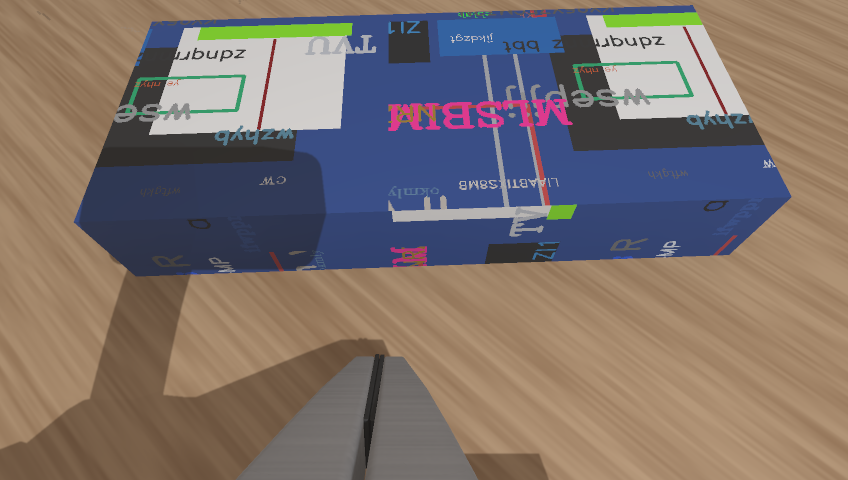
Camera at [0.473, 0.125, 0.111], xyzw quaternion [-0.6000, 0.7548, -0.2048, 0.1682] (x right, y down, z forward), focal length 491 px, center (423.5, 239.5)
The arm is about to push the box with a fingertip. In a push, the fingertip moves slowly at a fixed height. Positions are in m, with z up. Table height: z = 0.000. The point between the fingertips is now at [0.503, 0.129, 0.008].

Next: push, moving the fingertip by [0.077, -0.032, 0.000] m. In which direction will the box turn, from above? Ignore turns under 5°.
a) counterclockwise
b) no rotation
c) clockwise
b

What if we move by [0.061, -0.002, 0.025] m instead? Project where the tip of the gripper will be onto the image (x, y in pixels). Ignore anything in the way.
[331, 85]

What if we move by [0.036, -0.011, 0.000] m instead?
[397, 223]
